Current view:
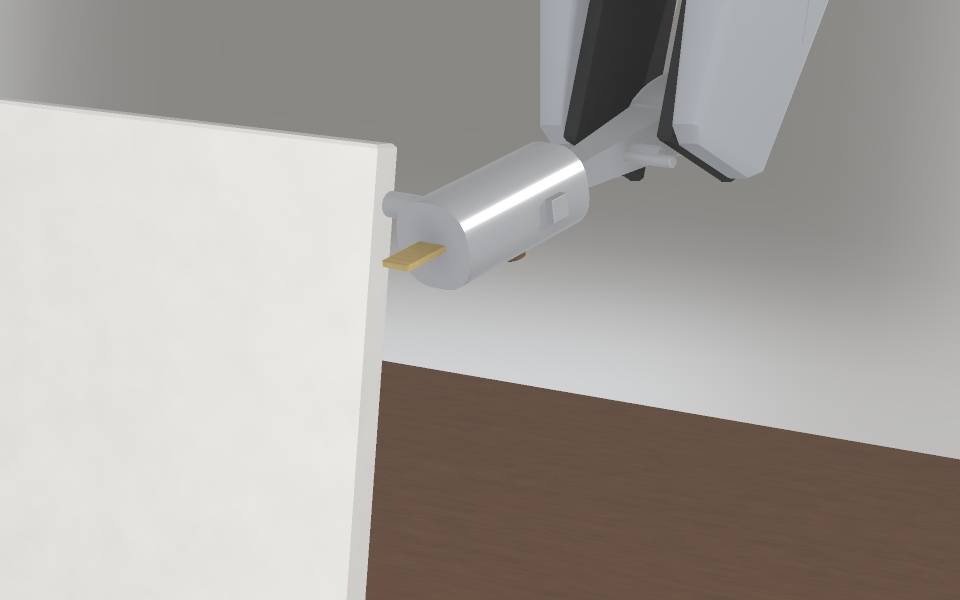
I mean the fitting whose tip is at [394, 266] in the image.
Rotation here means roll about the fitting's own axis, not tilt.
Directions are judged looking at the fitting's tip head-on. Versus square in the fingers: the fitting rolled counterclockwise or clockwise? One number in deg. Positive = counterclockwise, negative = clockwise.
-5
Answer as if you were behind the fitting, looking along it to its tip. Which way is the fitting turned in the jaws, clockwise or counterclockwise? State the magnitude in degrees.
Counterclockwise, 5 deg
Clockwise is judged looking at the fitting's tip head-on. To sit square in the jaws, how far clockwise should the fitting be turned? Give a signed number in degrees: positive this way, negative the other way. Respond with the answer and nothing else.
-5
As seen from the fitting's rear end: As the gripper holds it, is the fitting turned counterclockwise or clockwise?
Counterclockwise
